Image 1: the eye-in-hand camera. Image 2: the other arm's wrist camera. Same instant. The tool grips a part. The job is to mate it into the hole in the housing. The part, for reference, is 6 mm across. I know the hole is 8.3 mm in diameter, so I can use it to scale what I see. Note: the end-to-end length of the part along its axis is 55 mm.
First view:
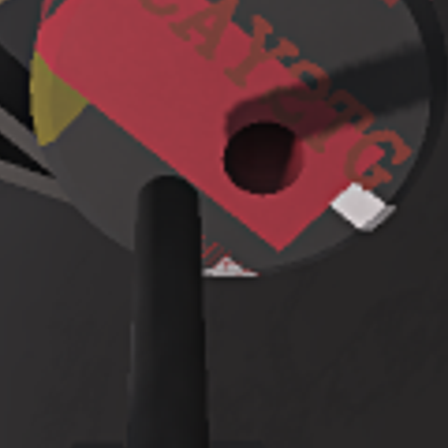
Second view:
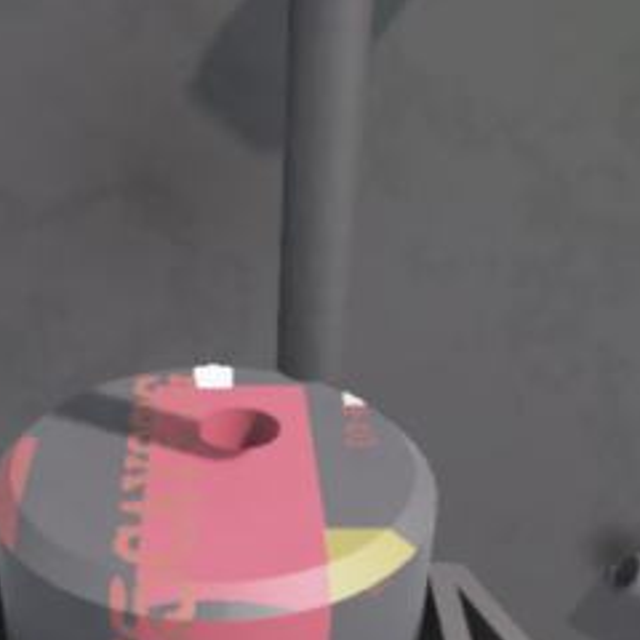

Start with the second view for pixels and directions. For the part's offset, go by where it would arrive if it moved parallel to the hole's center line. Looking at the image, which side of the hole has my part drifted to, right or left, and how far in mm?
Right, 6.4 mm

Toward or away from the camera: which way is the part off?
Toward the camera
